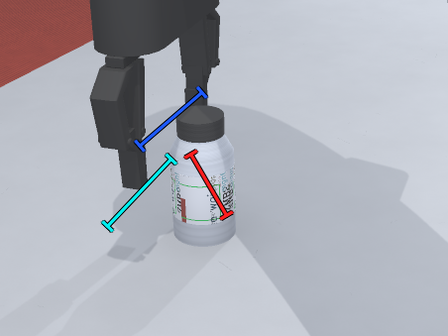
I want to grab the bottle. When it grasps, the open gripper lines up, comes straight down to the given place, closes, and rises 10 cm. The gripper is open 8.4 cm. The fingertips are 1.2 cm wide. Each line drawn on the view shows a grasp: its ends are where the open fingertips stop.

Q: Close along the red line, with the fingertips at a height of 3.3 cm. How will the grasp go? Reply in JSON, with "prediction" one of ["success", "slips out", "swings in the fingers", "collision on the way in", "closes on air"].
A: {"prediction": "success"}
